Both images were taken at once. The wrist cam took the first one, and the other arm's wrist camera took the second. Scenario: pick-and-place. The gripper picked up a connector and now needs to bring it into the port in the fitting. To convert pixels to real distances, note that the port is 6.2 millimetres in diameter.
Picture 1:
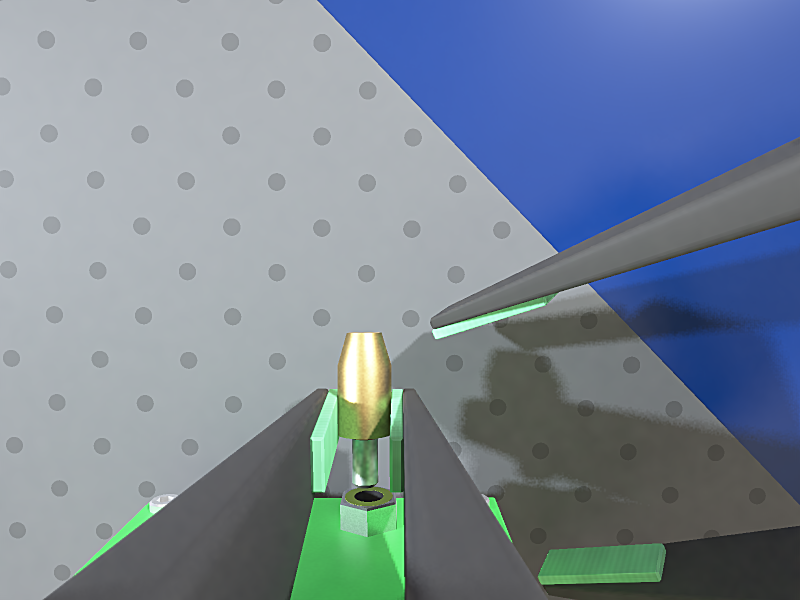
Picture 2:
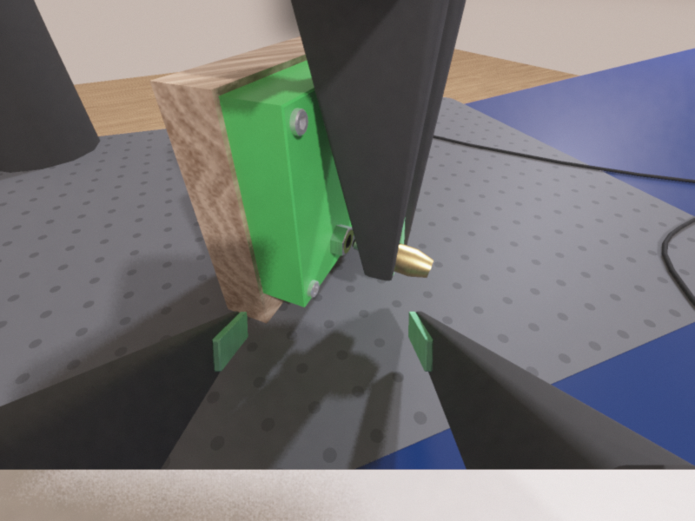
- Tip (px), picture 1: (365, 485)
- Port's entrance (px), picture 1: (368, 496)
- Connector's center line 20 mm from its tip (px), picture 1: (364, 391)
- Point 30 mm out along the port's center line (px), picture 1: (367, 356)
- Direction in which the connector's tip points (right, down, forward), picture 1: [0.01, 1.00, -0.03]
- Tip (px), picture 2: (354, 242)
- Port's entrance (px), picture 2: (348, 241)
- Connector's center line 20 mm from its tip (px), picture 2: (399, 258)
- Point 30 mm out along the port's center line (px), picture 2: (419, 260)
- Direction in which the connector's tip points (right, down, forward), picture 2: [-0.92, -0.34, 0.22]
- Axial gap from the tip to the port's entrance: 2.2 mm
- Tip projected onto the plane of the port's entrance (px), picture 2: (349, 240)
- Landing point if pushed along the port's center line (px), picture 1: (365, 495)

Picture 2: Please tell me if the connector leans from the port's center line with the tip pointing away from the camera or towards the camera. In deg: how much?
4° towards

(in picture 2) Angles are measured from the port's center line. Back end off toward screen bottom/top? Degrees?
Toward screen bottom, 4°

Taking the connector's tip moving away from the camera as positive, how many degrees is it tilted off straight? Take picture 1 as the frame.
-6°
